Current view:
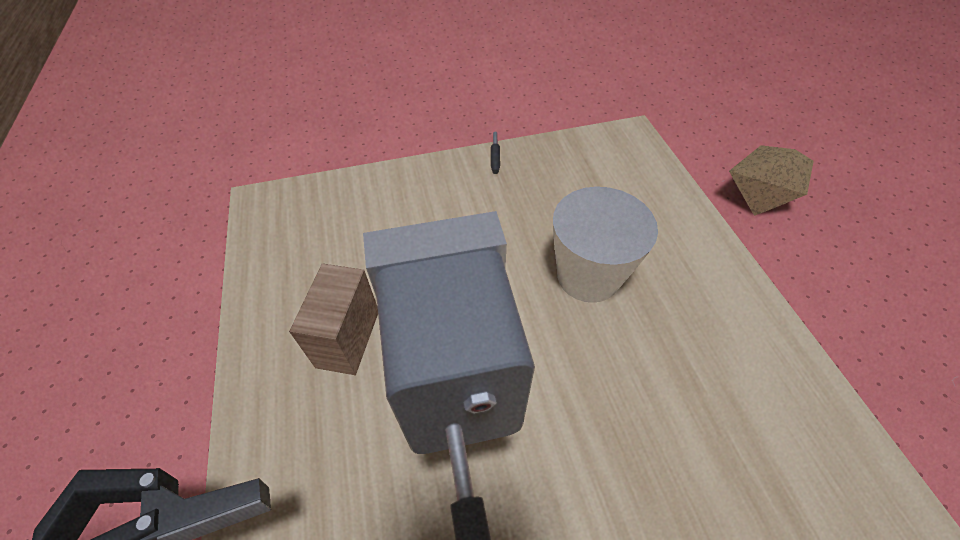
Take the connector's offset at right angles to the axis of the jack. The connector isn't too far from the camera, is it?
No, it isn't.
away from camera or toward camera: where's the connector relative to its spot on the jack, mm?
toward camera, 30.1 mm
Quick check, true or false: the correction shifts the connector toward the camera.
False
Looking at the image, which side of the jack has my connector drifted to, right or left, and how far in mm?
Left, 8.8 mm
